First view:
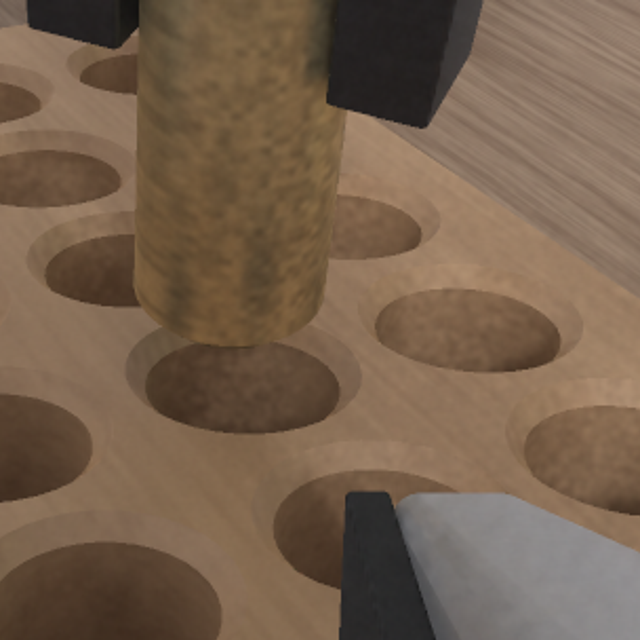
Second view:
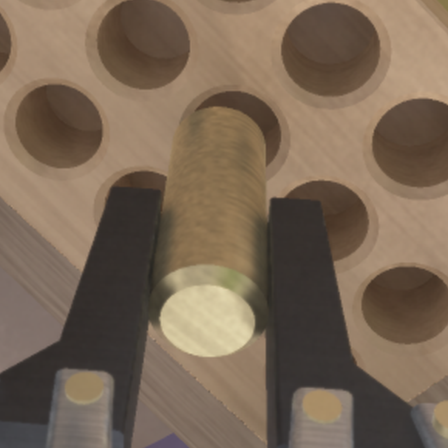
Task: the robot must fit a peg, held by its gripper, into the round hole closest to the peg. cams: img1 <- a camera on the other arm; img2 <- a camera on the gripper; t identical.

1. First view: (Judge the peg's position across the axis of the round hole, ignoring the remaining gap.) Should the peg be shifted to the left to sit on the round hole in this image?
No
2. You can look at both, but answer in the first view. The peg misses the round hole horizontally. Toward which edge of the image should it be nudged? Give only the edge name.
right
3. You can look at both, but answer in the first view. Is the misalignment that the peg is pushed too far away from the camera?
Yes
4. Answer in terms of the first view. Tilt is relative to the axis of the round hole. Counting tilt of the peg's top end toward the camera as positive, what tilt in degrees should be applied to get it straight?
-10.6°
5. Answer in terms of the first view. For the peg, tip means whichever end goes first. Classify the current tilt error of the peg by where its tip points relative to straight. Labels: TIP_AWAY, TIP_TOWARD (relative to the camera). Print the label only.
TIP_AWAY
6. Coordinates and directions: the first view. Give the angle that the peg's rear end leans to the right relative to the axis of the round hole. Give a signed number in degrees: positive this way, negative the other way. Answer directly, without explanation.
1.7
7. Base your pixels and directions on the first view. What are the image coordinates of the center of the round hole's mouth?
[243, 369]
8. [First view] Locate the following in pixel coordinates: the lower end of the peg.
[228, 301]
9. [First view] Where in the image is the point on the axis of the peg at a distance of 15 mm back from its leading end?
[237, 164]
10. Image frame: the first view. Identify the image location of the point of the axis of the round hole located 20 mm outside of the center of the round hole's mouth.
[251, 170]
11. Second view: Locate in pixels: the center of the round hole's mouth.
[233, 138]
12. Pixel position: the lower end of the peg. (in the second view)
[218, 142]
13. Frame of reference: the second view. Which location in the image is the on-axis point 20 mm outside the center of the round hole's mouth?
[222, 179]
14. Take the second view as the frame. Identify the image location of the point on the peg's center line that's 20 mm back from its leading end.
[214, 203]
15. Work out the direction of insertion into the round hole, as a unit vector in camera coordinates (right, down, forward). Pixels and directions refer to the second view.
[0.16, -0.34, 0.93]
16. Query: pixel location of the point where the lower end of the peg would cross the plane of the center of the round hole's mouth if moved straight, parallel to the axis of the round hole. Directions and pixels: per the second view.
[222, 130]
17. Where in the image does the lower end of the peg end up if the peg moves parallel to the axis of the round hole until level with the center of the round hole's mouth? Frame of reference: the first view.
[226, 357]
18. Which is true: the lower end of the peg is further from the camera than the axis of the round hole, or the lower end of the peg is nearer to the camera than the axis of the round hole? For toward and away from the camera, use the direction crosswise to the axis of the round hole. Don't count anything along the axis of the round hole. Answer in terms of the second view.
Nearer
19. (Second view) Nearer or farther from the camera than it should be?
nearer
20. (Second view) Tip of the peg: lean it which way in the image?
Right
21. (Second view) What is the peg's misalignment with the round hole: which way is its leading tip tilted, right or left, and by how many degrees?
Left, 6.9 degrees
